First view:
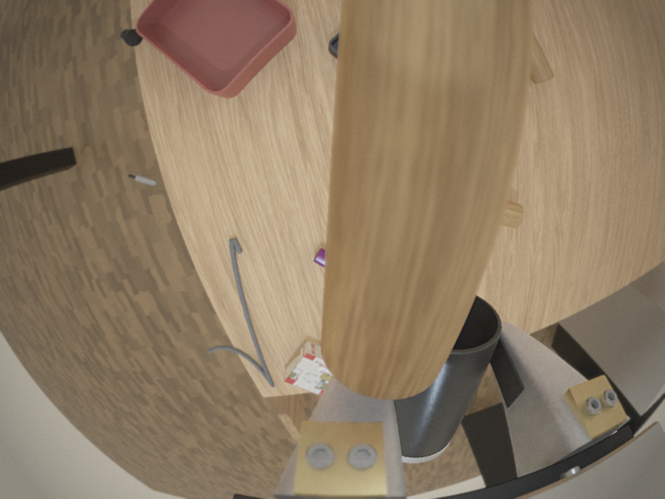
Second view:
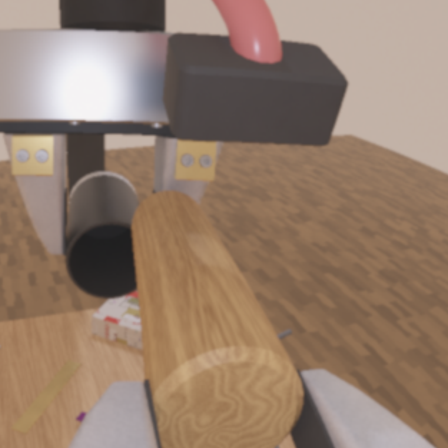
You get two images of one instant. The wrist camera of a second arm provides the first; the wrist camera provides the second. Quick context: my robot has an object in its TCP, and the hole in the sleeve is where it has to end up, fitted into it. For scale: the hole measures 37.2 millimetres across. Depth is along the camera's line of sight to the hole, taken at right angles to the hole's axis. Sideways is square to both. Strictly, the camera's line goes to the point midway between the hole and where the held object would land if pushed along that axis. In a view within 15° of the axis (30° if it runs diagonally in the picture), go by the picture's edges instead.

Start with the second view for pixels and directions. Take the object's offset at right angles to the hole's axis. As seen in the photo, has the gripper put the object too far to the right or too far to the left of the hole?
It has put it too far to the right.
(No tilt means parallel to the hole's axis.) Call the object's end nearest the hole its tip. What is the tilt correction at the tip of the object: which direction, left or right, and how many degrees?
Left, 2°
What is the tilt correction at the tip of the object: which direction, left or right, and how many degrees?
Left, 2°
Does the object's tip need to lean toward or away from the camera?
It needs to lean toward the camera.
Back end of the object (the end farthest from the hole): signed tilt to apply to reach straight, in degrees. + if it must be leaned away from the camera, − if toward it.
8°
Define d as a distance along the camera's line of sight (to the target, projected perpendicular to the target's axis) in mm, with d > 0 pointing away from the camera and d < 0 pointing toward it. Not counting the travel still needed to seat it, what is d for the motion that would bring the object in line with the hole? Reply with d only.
12
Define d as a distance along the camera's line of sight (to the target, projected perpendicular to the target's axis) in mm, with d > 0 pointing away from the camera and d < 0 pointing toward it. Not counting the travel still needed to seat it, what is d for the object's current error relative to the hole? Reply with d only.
-12
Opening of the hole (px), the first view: (445, 313)
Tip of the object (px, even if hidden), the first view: (382, 351)
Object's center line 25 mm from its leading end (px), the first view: (402, 271)
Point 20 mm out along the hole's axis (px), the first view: (456, 258)
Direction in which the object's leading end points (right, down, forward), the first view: [-0.06, 0.88, 0.48]
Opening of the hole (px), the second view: (109, 262)
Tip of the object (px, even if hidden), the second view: (168, 225)
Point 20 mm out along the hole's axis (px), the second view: (112, 285)
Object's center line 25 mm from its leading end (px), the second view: (174, 244)
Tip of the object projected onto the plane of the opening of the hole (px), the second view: (167, 223)
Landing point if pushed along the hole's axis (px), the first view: (381, 357)
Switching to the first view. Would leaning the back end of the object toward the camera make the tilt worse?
Yes
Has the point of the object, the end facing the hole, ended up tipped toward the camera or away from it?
Away from it
